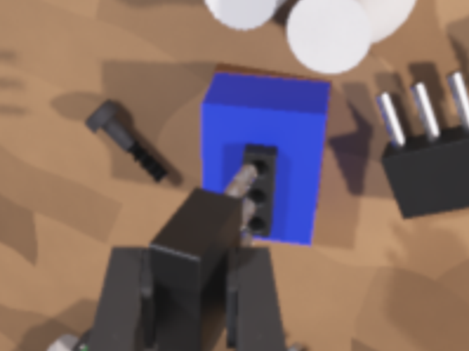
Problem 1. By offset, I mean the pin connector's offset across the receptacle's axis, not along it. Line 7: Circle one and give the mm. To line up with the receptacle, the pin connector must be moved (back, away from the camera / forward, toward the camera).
Back, away from the camera, 22 mm
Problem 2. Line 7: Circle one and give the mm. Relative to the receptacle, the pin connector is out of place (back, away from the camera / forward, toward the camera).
Forward, toward the camera, 22 mm
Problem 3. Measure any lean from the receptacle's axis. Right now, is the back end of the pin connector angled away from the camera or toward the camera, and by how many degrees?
Away from the camera, 2 degrees
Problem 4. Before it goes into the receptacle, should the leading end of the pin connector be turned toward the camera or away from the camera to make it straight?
away
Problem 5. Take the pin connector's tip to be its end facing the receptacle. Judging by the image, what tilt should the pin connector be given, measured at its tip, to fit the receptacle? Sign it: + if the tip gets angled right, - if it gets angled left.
-12°
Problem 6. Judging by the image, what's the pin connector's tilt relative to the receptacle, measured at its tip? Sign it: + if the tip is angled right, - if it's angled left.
12°
